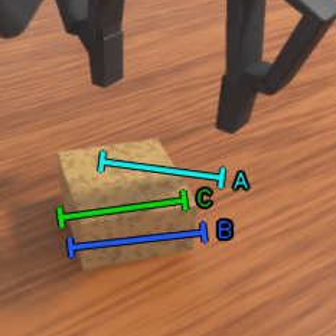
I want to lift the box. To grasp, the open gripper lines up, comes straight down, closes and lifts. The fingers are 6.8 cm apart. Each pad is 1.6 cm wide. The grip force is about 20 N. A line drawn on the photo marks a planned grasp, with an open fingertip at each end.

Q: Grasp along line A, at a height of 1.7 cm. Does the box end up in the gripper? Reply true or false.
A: false
